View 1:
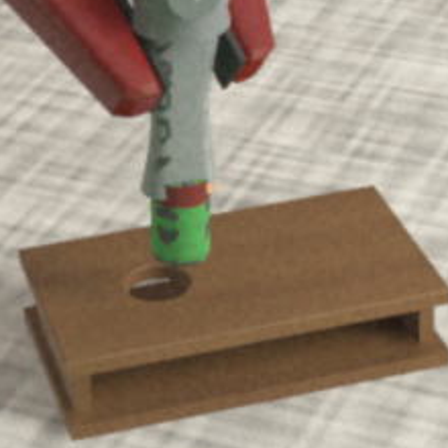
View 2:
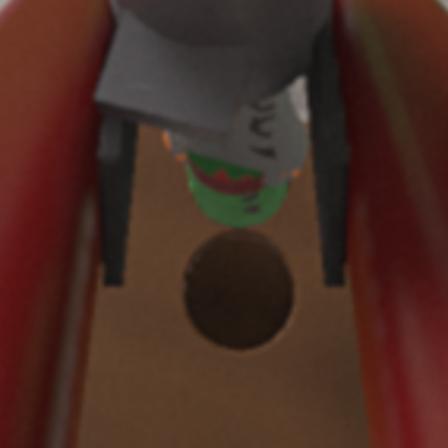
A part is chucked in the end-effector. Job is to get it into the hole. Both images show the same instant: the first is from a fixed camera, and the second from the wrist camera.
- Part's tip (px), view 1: (180, 252)
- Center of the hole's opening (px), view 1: (157, 282)
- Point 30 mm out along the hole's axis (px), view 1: (150, 145)
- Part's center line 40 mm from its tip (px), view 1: (180, 58)
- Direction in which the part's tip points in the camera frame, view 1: [0.01, 0.89, 0.45]
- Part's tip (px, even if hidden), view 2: (239, 177)
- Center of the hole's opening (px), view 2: (240, 289)
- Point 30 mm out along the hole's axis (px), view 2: (243, 218)
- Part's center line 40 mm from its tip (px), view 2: (227, 36)
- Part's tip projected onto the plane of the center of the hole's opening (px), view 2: (238, 206)
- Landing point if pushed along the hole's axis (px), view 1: (182, 303)
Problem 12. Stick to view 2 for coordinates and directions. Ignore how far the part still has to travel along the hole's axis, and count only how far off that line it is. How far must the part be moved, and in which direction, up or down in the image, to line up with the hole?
9.0 mm down
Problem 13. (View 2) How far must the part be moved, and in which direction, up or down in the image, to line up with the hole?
9.0 mm down
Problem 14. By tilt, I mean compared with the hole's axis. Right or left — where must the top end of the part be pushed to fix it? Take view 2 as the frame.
It must be pushed to the right.
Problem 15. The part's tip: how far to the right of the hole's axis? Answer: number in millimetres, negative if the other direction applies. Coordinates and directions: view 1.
4.6
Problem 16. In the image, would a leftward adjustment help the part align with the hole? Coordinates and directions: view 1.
Yes
